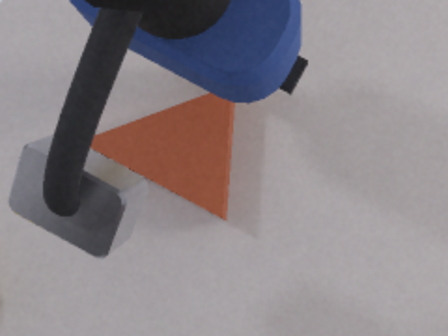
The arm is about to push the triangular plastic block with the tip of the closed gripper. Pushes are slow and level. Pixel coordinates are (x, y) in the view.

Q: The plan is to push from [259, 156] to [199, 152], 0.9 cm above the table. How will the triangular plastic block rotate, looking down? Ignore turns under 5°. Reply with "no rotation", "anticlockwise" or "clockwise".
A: no rotation
